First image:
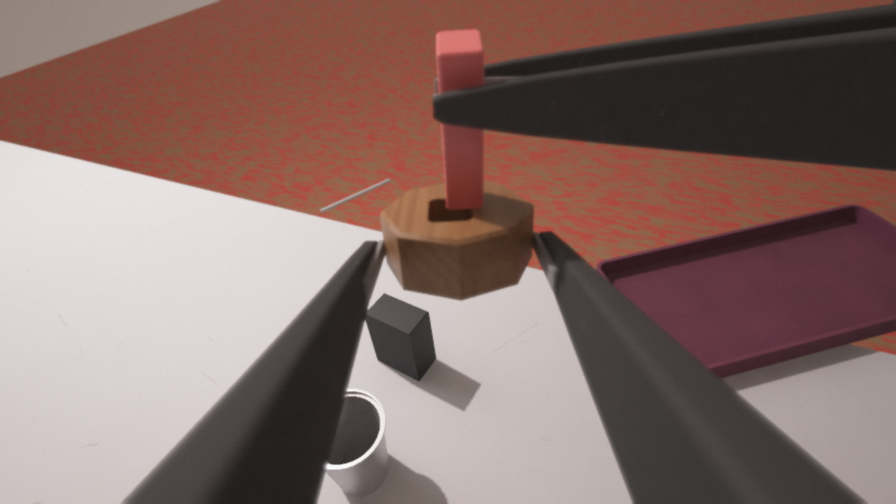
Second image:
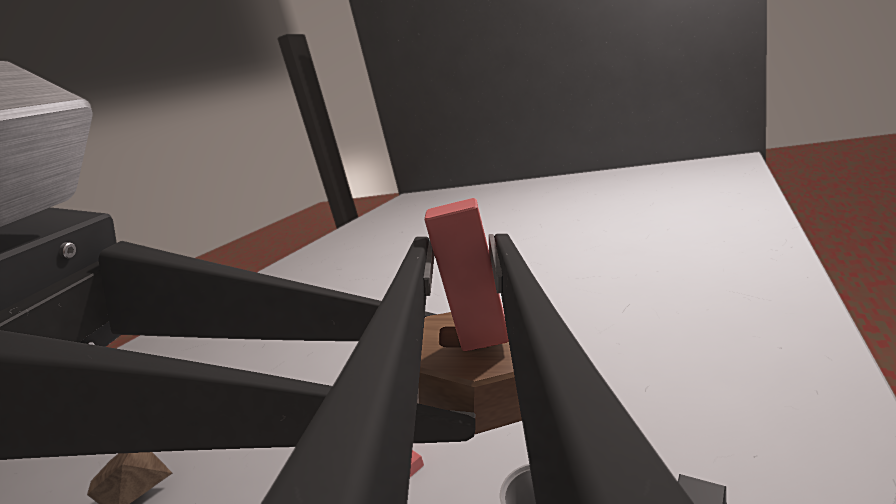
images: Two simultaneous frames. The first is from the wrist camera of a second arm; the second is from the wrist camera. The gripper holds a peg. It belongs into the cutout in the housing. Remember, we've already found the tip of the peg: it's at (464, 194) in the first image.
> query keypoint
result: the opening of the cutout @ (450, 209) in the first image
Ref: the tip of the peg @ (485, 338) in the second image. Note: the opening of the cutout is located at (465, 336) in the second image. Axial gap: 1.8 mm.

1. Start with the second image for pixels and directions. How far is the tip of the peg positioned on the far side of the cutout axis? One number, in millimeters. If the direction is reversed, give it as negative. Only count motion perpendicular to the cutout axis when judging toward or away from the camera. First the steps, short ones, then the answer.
The second image: tip at (485, 338), cutout at (465, 336)
The first image: tip at (464, 194), cutout at (450, 209)
Let g be the gap along the axis, d the offset away from the second image's camera, and s the offset to the right in the second image
s ≈ 5.6 mm
In the second image it looks -0.4 mm out along the axis: 0.85 g + 0.52 d - 0.01 s = -0.4
In the first image it looks 4.0 mm across the axis (right is positive): -1.0 d + 0.07 s = 4.0
Solving: g = 1.8 mm, d = -3.6 mm
Final answer: -3.6
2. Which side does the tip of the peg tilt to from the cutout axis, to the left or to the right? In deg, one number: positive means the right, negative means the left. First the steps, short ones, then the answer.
Tip at (485, 338)
30 mm back along its center line: (459, 242)
If it were straight, that would be at (489, 238)
The difference has a component of 29.4 px to the left
At about 3.85 px/mm, that's 29.4 / 3.85 = 7.6 mm
Its tail end leans asin(7.6 / 30) = 15° that way, so its tip points to the right
Final answer: 15
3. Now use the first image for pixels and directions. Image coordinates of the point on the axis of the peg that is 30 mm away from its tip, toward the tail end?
(460, 85)
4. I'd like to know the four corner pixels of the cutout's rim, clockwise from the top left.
(428, 199), (470, 196), (473, 220), (426, 223)
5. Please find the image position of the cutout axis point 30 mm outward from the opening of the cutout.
(442, 88)
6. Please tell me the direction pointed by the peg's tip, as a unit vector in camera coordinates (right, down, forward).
[0.05, 0.73, 0.69]
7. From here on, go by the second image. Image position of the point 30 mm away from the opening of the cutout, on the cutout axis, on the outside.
(467, 240)
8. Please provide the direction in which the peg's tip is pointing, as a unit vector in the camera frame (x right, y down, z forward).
[0.25, 0.91, 0.34]
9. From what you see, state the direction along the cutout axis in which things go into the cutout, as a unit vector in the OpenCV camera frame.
[0.00, 0.93, 0.36]
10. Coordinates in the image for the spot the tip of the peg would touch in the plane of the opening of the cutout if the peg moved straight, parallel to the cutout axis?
(485, 344)
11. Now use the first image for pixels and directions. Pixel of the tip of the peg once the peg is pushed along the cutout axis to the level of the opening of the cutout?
(464, 200)
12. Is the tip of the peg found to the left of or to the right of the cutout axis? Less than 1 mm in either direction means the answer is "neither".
right
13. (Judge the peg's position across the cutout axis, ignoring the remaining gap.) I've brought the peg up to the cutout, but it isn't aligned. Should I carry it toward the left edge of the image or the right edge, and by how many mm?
The left edge, 3.9 mm
